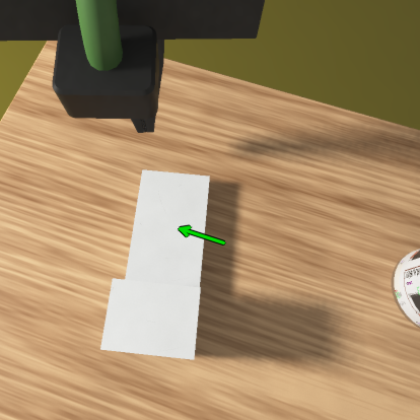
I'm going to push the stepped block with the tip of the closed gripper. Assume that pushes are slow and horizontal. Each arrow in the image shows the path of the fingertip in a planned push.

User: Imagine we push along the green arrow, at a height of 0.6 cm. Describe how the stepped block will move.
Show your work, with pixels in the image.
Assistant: The push goes from (223, 242) to (180, 228).
In the image, it goes mostly left.
The center of mass is at (161, 283).
The push's line passes above the center of mass.
Pushing left, above the center of mass, turns it counterclockwise.
Answer: It slides, and turns counterclockwise by about 20° (seen from above).
